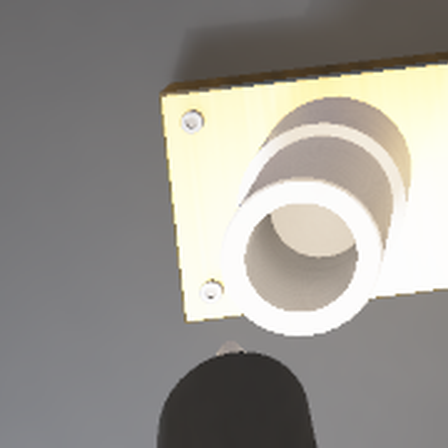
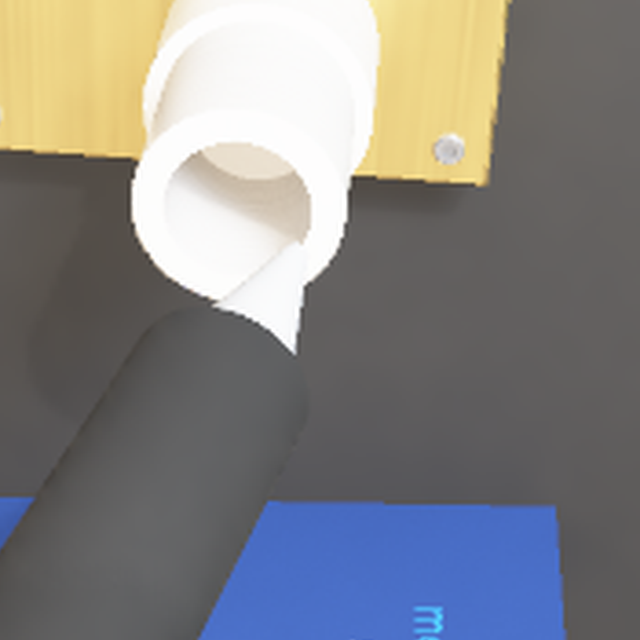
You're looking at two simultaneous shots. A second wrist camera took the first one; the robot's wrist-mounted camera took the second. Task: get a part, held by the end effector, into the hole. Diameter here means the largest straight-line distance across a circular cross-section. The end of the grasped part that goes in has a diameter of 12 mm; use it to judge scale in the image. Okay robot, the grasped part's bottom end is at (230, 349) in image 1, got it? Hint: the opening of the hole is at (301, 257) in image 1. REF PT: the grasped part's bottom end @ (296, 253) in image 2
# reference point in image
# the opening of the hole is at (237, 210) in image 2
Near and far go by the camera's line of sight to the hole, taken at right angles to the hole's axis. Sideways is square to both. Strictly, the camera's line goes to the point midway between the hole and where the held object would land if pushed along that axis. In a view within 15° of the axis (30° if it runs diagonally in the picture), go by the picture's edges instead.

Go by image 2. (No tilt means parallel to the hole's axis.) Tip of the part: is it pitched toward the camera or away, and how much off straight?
Toward, 3°
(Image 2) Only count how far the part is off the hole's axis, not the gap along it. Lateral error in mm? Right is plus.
6.8 mm
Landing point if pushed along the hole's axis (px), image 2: (308, 172)
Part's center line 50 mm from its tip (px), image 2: (122, 555)
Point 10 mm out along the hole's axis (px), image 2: (228, 254)
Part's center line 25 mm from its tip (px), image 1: (234, 425)
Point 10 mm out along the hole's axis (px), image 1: (291, 282)
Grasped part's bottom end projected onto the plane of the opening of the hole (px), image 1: (253, 298)
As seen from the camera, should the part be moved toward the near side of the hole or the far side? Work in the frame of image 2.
far
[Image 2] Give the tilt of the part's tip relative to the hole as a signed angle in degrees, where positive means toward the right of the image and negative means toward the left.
+12°
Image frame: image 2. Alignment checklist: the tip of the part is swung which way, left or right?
right
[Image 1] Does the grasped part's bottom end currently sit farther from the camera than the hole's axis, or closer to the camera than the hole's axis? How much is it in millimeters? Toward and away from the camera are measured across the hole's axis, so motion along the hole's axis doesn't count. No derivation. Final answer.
Farther, 8.1 mm
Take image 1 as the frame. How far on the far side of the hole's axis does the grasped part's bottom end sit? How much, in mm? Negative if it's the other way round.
8.1
